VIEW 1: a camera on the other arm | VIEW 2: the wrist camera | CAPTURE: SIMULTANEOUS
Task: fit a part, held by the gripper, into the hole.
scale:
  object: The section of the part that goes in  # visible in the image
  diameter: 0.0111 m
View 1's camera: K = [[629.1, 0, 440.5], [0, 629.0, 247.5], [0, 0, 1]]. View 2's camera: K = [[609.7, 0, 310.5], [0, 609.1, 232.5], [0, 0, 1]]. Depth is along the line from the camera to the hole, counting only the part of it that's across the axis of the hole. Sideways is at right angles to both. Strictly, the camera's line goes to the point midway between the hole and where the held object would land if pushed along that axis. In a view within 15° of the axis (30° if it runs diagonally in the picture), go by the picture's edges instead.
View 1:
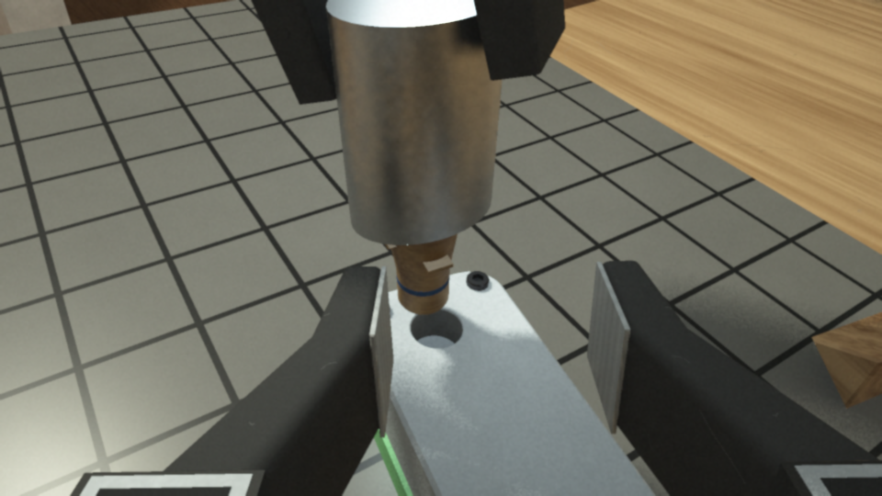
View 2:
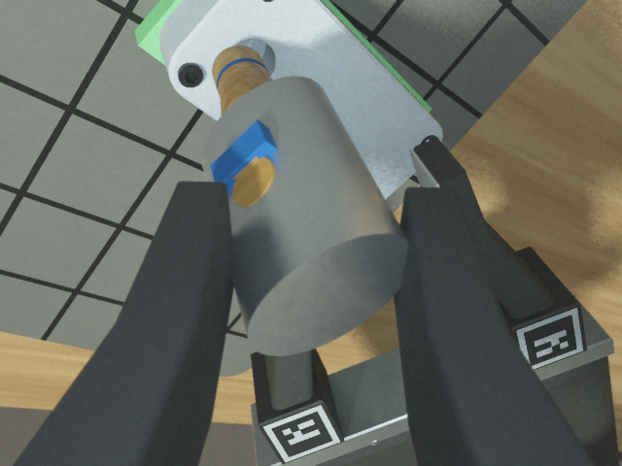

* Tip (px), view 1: (423, 296)
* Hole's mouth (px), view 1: (436, 327)
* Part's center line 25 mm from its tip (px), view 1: (422, 207)
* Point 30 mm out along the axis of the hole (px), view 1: (444, 219)
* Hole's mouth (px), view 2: (251, 64)
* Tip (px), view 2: (237, 68)
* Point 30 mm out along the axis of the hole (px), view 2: (288, 134)
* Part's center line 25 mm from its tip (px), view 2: (264, 136)
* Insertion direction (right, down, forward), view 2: [-0.31, -0.64, 0.71]
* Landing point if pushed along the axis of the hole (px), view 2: (231, 56)
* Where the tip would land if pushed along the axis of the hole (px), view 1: (422, 314)
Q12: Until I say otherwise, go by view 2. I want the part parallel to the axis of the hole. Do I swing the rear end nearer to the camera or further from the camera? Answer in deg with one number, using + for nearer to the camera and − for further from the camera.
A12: 3
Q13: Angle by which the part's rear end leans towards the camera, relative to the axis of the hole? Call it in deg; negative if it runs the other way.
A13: -3
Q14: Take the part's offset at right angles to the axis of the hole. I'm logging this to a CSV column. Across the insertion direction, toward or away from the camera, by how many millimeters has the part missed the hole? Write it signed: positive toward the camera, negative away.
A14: 4
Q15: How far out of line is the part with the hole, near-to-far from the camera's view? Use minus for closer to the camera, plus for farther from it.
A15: -4 mm
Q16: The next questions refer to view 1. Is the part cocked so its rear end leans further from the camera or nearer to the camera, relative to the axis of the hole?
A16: Nearer
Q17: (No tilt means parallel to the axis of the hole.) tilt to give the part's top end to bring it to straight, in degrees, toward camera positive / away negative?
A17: -3°
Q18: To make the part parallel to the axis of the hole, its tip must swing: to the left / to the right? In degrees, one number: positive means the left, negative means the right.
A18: 2
